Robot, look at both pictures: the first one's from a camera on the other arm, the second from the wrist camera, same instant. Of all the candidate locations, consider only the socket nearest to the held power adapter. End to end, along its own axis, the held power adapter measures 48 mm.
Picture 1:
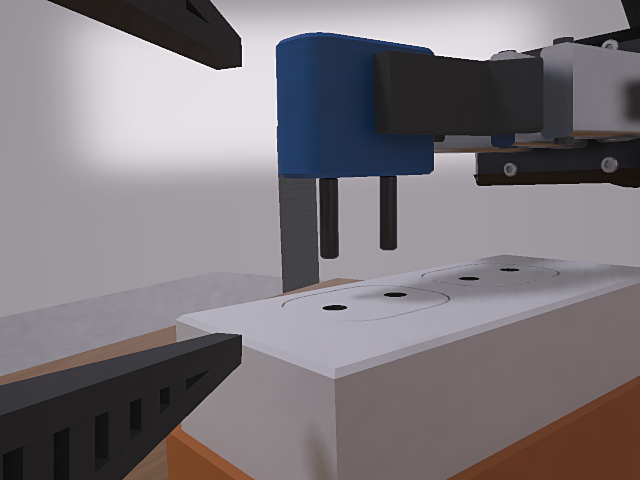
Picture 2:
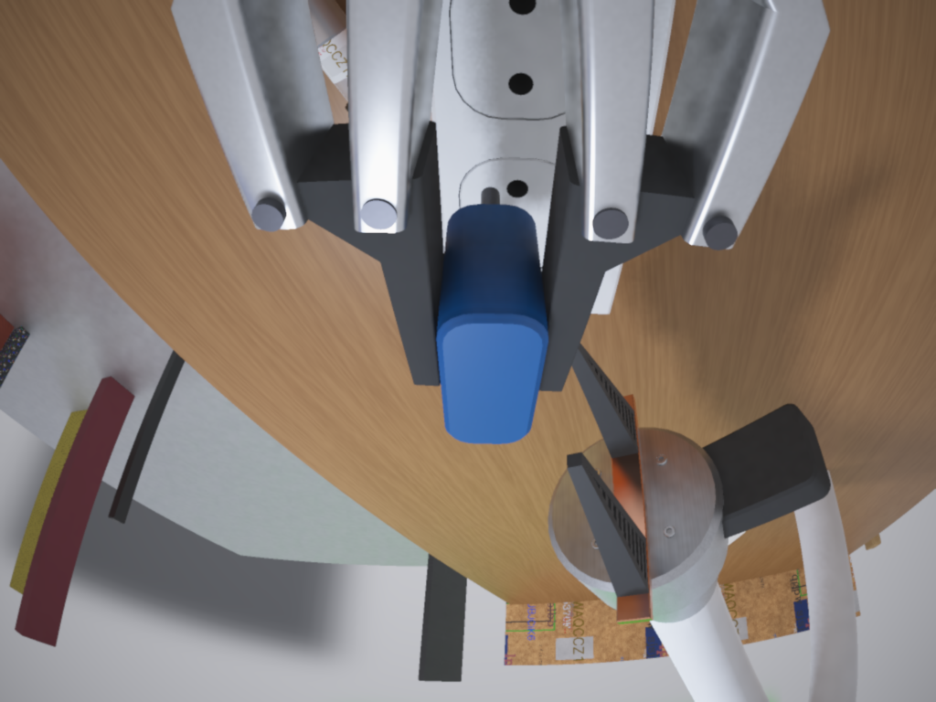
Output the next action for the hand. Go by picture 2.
Shift the held power adapter 7 mm right and 5 mm farther from the camera. Then guide it straight in.
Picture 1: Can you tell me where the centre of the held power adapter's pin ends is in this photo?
(360, 253)
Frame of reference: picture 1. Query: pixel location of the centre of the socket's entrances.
(366, 300)
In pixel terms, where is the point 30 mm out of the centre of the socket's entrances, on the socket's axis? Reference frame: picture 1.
(363, 168)
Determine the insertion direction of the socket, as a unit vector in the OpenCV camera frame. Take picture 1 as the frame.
[0.03, 0.99, 0.10]
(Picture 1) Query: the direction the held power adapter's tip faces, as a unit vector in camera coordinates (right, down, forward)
[0.02, 0.99, 0.12]
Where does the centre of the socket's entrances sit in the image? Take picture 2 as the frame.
(516, 218)
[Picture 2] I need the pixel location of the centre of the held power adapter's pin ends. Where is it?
(489, 225)
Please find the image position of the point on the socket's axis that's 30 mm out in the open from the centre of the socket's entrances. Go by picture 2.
(518, 299)
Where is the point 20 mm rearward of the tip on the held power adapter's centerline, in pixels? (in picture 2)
(489, 282)
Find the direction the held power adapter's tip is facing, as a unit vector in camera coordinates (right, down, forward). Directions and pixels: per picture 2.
[0.03, -0.79, 0.62]
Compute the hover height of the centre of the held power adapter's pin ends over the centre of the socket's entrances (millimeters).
10
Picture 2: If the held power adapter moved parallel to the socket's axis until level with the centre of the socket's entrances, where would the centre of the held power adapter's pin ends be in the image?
(490, 203)
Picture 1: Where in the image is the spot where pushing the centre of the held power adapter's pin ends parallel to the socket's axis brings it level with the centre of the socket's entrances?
(361, 293)
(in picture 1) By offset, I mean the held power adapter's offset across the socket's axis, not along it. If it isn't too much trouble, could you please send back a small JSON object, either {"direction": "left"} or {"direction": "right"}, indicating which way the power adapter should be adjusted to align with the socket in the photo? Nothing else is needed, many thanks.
{"direction": "right"}
